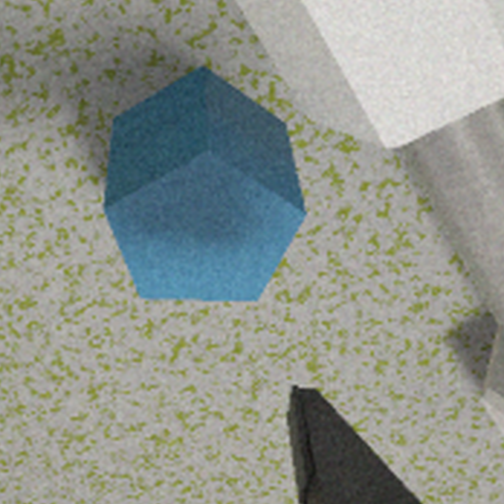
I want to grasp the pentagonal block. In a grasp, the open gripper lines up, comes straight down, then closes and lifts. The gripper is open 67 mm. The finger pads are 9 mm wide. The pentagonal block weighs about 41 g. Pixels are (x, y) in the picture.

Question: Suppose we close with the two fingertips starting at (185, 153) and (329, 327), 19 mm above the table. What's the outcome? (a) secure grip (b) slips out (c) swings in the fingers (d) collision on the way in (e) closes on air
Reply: d
